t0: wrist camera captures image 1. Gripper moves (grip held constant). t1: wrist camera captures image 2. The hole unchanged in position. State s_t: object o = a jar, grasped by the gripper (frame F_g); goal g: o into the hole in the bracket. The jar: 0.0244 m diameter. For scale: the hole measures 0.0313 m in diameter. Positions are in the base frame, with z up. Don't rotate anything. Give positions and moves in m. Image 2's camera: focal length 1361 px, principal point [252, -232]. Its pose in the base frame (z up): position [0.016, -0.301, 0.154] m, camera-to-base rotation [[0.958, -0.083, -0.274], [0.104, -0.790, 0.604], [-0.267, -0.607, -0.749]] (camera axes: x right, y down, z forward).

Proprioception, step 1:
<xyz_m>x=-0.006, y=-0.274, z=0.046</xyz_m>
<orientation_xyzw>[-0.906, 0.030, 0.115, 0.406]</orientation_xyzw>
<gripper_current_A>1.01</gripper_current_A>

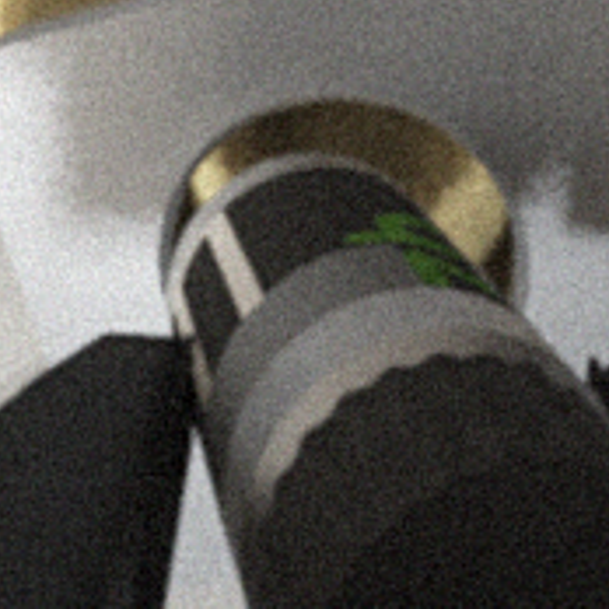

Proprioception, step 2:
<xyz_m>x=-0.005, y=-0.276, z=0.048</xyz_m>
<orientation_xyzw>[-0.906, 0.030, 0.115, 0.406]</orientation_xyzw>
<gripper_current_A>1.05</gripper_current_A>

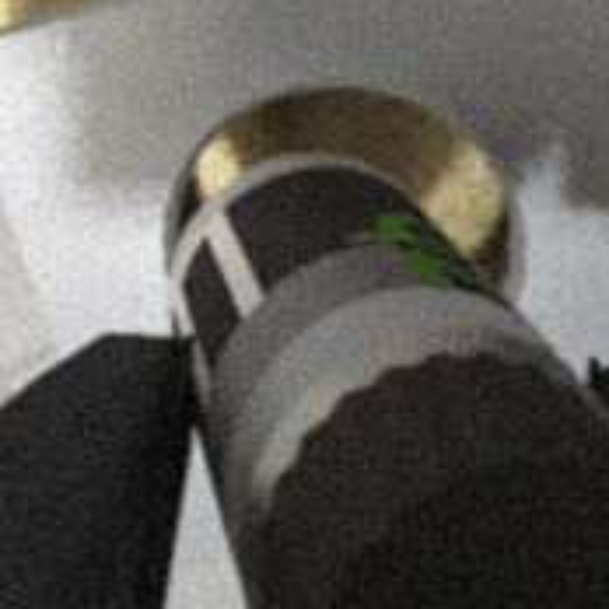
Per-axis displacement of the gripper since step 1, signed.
x=0.001, y=-0.002, z=0.002
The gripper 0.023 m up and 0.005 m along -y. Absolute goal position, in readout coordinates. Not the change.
x=-0.005, y=-0.281, z=0.071
